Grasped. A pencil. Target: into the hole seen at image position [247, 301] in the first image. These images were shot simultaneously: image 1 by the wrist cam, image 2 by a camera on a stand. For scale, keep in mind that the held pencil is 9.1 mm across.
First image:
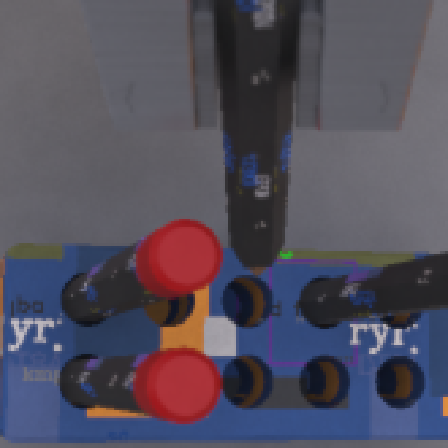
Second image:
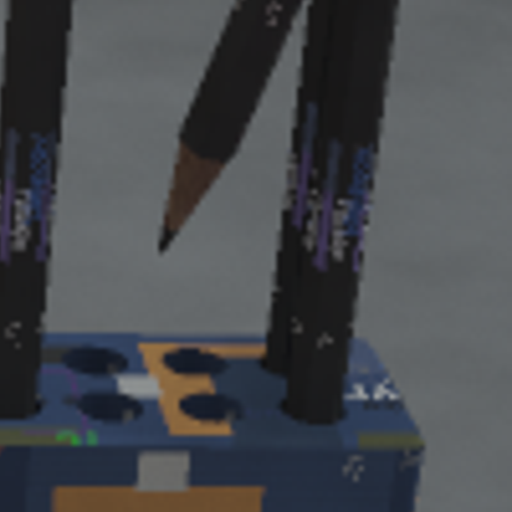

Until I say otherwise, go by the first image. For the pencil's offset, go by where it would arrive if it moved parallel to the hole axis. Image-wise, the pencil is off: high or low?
High

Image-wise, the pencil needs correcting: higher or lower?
Lower

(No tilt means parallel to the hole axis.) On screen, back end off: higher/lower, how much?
Higher, 11°

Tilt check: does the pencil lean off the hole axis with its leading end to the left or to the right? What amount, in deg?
right, 13°

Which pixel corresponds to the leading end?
[257, 274]

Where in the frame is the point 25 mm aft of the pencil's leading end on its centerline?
[257, 234]

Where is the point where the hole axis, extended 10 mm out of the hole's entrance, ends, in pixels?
[259, 298]

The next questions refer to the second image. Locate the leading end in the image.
[160, 251]

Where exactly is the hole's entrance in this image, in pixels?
[110, 406]

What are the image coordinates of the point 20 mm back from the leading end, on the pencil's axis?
[209, 138]

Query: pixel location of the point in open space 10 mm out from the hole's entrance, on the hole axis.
[116, 346]

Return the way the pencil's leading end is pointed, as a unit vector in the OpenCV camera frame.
[-0.35, 0.79, 0.49]

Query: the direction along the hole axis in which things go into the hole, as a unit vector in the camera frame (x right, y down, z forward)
[-0.10, 0.92, 0.39]

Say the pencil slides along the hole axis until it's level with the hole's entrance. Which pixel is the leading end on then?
[142, 417]

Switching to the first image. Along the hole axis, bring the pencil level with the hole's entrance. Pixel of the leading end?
[225, 283]
